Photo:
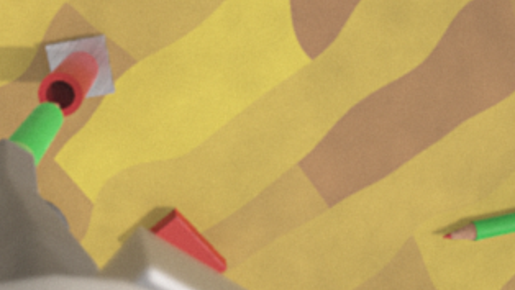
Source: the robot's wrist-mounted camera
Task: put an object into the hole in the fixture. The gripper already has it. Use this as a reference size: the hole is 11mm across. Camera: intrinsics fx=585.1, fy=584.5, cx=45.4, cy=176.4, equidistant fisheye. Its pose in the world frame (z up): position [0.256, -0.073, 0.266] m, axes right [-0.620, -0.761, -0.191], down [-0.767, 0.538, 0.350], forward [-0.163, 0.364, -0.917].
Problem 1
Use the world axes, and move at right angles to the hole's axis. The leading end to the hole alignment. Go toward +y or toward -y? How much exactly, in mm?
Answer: -y, 1.7 mm
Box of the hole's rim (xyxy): [45, 80, 75, 109]

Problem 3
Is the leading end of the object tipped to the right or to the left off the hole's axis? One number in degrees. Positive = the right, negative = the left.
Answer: 0
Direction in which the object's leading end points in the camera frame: [0.19, -0.35, 0.92]
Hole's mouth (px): (60, 94)

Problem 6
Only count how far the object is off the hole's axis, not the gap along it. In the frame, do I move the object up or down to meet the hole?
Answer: up

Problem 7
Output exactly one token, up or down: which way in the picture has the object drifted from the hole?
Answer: down

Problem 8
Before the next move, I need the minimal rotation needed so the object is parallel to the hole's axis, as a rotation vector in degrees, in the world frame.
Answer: [0, 0, 0]

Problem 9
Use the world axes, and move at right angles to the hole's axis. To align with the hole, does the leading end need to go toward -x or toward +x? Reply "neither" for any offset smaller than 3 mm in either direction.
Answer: neither
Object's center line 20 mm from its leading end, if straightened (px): (46, 118)
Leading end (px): (57, 104)

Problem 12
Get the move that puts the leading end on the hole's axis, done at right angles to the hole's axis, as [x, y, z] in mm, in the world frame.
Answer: [1.8, -1.7, 0.0]
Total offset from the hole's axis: 2.5 mm
